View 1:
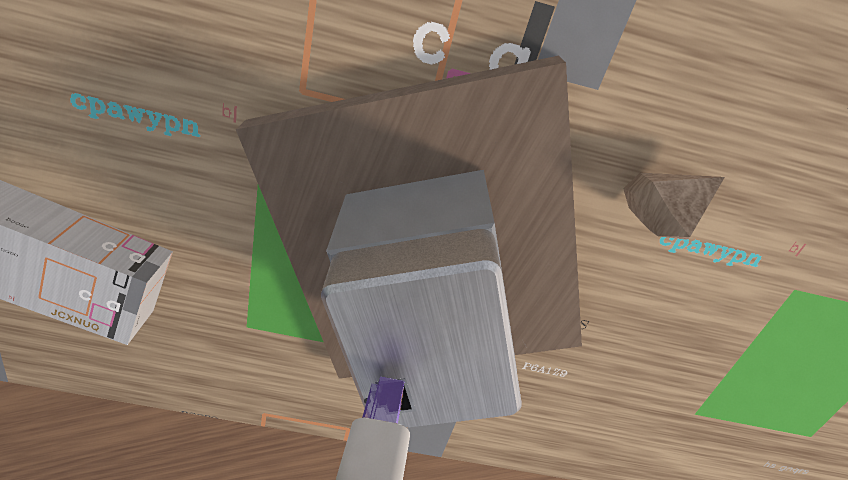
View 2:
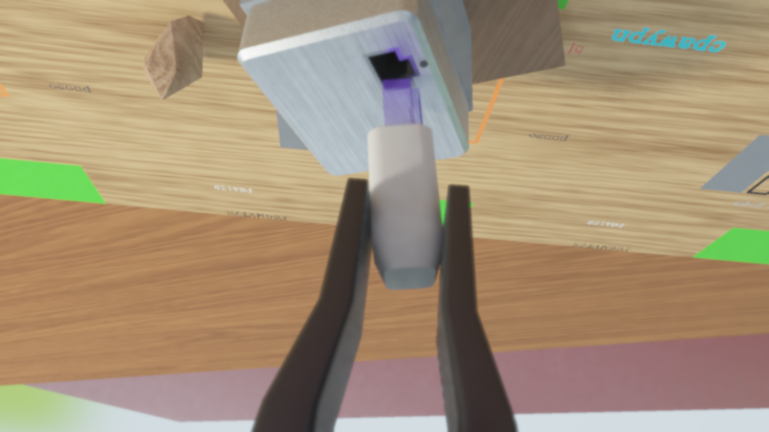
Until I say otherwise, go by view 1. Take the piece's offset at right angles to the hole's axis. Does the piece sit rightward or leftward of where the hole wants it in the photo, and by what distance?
Leftward, 1.5 mm
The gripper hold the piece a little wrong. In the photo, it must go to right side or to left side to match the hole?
Right side
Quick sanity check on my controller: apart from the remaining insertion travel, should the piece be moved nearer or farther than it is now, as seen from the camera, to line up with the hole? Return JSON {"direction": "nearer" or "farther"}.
{"direction": "farther"}
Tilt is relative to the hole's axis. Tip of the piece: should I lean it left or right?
Left.
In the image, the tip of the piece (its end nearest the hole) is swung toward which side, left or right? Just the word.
right
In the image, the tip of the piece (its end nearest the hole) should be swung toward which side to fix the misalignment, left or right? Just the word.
left
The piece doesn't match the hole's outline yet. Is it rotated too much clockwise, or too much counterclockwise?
It's rotated too much clockwise.
